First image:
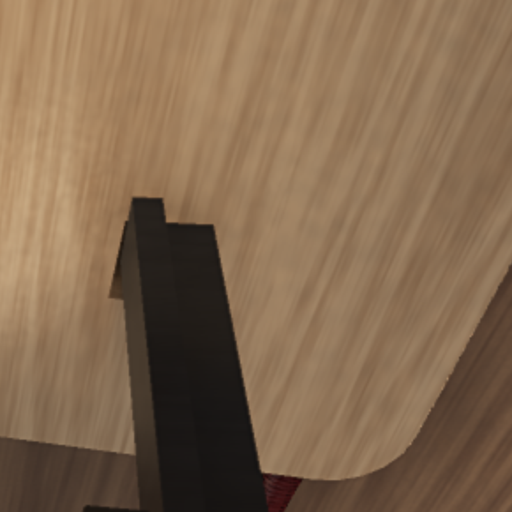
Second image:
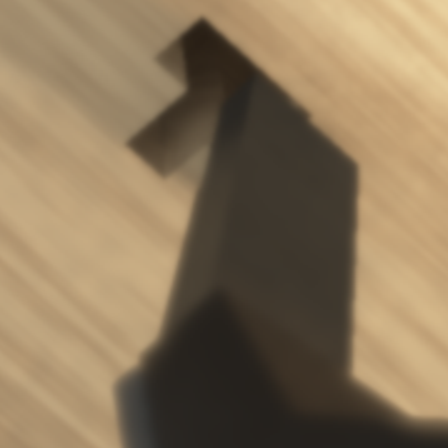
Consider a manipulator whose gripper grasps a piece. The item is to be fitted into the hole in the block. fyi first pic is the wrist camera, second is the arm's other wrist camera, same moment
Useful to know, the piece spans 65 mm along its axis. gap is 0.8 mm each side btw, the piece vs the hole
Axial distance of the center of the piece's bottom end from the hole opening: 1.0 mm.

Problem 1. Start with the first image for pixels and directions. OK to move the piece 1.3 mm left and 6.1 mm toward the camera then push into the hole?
Not yet. That move goes the wrong way. Swing the piece's rear end 10° toward the camera, pivoting on its tip. Twist it 3° clockwise, as seen from its rear end. Shift the piece 1.3 mm left and 6.1 mm away from the camera. Then slide it straight in.
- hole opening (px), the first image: [162, 266]
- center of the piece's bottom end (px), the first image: [168, 232]
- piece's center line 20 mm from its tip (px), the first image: [183, 343]
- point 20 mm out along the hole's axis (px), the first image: [172, 358]
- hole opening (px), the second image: [199, 114]
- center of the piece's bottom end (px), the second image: [258, 161]
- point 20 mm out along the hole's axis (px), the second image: [215, 235]
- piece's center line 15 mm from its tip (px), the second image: [244, 240]
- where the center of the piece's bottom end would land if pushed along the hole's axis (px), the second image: [257, 156]
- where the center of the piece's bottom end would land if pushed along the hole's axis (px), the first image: [168, 228]
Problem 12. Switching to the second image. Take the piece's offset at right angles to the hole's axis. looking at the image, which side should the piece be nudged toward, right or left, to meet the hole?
left
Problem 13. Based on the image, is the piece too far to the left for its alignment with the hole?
No
